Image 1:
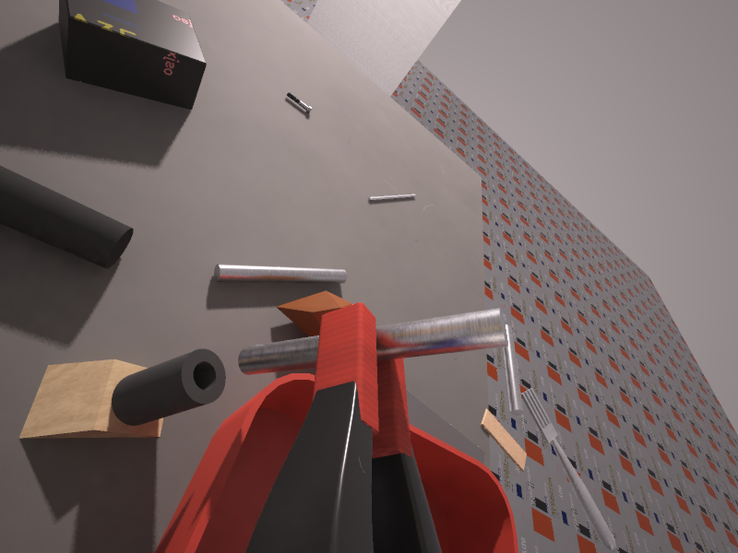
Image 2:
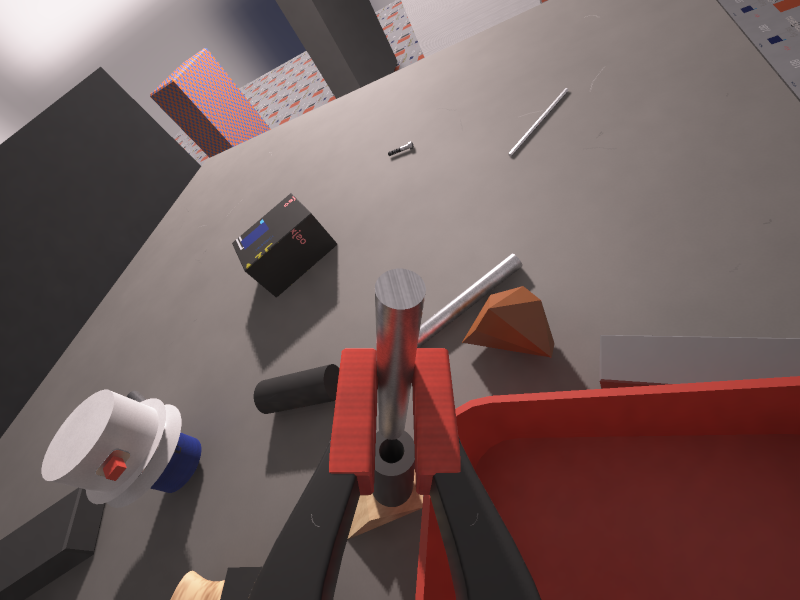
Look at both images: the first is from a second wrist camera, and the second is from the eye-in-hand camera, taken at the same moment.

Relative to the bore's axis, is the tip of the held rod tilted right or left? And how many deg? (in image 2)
Left, 1.3°

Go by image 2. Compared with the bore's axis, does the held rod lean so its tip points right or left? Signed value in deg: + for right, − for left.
-1.3

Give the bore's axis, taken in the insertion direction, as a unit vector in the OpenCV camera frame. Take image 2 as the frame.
[-0.01, 0.73, 0.69]

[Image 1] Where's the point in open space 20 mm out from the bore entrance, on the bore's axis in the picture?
[250, 359]

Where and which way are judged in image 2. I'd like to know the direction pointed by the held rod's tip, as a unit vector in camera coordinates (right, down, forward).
[-0.04, 0.60, 0.80]

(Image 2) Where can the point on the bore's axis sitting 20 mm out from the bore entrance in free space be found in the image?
[391, 425]

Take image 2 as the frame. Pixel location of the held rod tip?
[391, 426]

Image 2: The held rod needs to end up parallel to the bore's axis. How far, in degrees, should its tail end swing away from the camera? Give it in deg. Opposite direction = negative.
10.2

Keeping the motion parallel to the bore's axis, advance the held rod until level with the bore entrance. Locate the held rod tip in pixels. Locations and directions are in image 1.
[205, 375]

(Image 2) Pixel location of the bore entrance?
[391, 450]

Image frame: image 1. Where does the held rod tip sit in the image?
[248, 360]

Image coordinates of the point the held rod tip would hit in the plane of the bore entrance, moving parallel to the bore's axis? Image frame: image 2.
[392, 450]

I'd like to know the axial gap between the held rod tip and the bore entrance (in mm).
19 mm

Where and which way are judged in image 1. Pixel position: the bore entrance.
[205, 375]

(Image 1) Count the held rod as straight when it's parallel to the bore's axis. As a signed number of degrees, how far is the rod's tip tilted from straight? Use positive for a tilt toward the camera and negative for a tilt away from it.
-5.4°

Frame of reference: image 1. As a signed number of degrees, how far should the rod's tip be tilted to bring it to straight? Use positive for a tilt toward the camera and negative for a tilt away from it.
+5.4°
